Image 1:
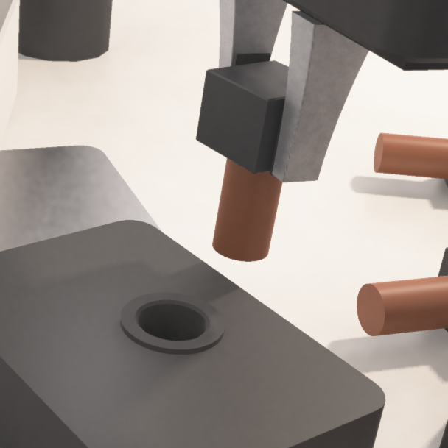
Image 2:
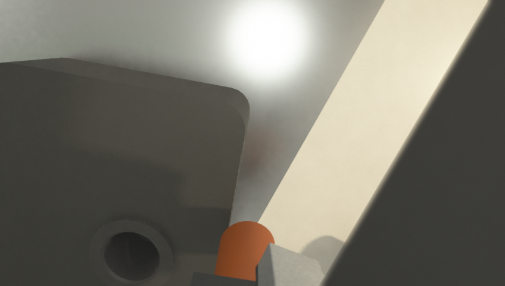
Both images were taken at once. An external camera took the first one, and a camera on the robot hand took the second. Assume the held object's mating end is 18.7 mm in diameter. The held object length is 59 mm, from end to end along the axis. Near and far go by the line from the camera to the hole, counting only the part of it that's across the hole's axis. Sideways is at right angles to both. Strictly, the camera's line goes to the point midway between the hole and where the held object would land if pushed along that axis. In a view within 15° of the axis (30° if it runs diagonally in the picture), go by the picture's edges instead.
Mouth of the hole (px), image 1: [172, 319]
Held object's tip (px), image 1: [240, 248]
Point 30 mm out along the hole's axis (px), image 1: [183, 232]
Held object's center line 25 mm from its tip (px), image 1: [253, 179]
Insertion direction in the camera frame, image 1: [-0.05, 0.86, 0.51]
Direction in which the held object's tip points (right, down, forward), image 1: [-0.08, 0.86, 0.50]
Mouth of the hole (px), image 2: [130, 258]
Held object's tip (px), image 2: [247, 245]
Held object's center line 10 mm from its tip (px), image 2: [246, 263]
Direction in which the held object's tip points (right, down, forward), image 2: [0.01, -0.29, 0.96]
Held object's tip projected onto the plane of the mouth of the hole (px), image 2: [248, 236]
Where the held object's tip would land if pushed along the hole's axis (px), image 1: [238, 262]
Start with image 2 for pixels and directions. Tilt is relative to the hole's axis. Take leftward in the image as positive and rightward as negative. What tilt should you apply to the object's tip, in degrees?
-2°
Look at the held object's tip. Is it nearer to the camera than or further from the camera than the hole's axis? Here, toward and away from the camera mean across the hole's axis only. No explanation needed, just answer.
Nearer
